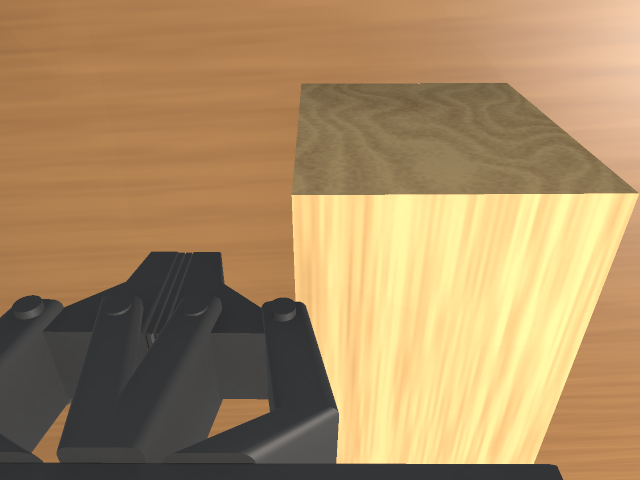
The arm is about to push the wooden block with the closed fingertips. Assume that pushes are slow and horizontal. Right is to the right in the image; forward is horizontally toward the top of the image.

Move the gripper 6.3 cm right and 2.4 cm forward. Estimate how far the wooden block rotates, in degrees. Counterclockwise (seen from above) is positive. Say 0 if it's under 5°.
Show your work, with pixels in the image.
The push goes from (190, 283) to (501, 184).
In the image, it goes mostly right.
The center of mass is at (409, 270). Projected to the push's height, it's at (427, 337).
The push's line passes above the center of mass.
Pushing right, above the center of mass, turns it clockwise.
Answer: -49

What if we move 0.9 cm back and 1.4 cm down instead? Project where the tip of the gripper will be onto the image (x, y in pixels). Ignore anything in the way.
(207, 278)

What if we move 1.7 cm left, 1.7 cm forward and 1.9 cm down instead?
(123, 173)

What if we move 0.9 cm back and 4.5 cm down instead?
(226, 216)

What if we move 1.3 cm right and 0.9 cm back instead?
(253, 314)
